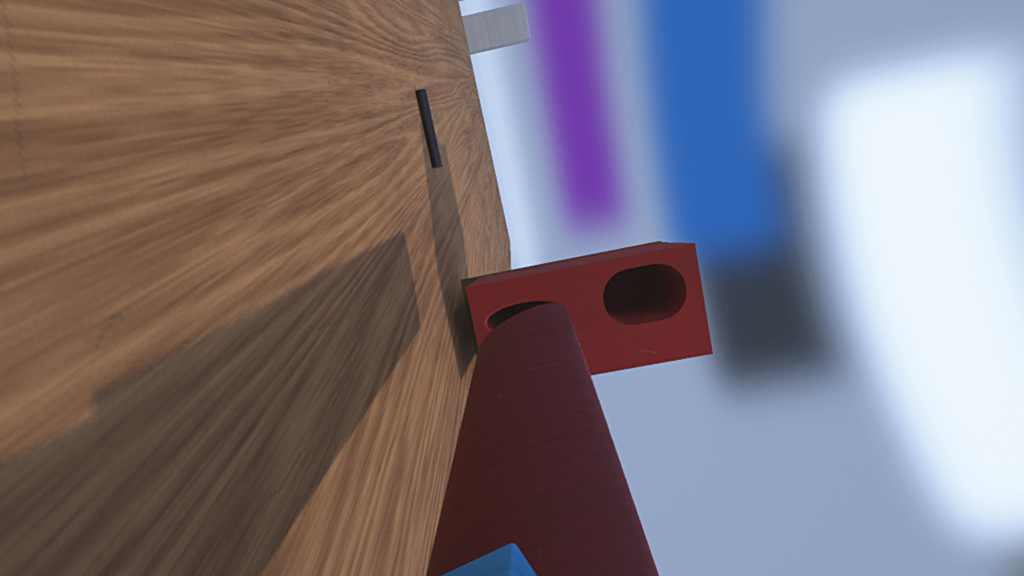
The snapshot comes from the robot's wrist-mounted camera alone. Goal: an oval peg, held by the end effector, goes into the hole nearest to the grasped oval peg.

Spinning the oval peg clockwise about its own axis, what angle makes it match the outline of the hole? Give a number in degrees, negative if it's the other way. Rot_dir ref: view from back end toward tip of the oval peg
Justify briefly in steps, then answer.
Across its tip, its midline runs from (480, 353) to (566, 308)
Matched to the hole, that would run from (474, 340) to (571, 322)
So it's rolled about 18° counterclockwise
Answer: 18
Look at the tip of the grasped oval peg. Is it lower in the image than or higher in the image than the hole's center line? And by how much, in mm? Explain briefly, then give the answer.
Tip at (522, 331), hole at (524, 317)
Gap along the axis ≈ 59.3 mm
Pushed straight in, it lands at (525, 309)
Its miss has a component of 7.6 px up in the image
Scale that way ≈ 1.9 px/mm
Offset = 7.6 / 1.9 = 4.0 mm
Answer: Higher, 4.0 mm
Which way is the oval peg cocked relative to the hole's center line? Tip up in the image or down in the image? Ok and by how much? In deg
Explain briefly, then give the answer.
Tip at (522, 331)
50 mm back along its center line: (523, 386)
If it were straight, that would be at (518, 363)
The difference has a component of 23.1 px down in the image
At about 3.3 px/mm, that's 23.1 / 3.3 = 7.0 mm
Its back end leans asin(7.0 / 50) = 8° that way, so its tip points up in the image
Answer: Up, 8 degrees
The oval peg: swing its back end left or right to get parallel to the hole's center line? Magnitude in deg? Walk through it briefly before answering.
Tip at (522, 331)
50 mm back along its center line: (523, 386)
If it were straight, that would be at (518, 363)
The difference has a component of 5.5 px right
At about 3.38 px/mm, that's 5.5 / 3.38 = 1.6 mm
Its back end leans asin(1.6 / 50) = 2° that way, so its tip points left
Answer: Left, 2 degrees
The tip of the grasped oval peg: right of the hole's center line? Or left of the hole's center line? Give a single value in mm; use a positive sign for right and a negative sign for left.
0.8
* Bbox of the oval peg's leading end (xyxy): [478, 302, 568, 359]
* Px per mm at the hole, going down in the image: 1.9
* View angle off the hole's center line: 9 degrees
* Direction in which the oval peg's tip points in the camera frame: [0.02, -0.24, 0.97]
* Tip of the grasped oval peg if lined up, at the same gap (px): (520, 341)
